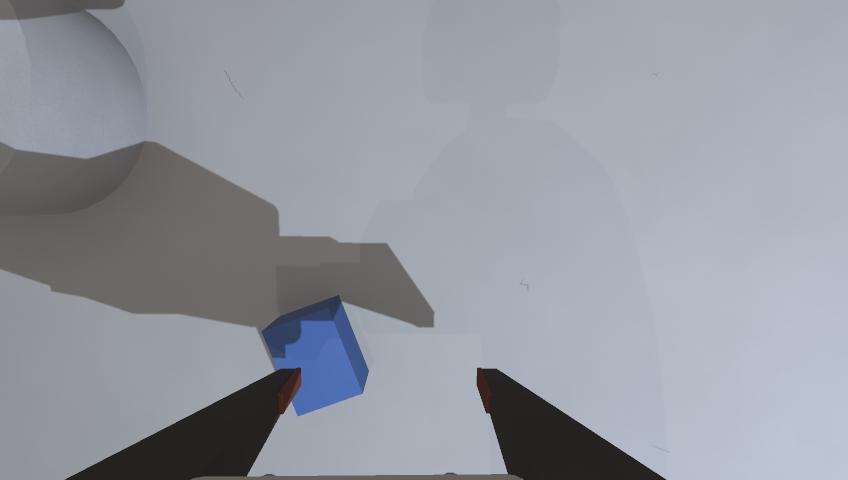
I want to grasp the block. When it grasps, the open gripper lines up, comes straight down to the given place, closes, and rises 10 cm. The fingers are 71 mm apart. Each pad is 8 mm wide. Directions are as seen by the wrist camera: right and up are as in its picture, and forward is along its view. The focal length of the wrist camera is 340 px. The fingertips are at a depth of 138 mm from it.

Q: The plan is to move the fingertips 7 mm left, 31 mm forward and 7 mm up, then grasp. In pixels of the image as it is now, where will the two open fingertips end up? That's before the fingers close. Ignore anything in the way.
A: (309, 337) and (452, 338)

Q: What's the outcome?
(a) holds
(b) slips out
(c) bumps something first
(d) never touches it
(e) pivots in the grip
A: c

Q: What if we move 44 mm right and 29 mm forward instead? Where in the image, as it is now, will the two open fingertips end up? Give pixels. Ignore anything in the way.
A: (413, 352) and (557, 352)

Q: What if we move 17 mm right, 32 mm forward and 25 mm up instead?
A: (359, 300) and (501, 301)
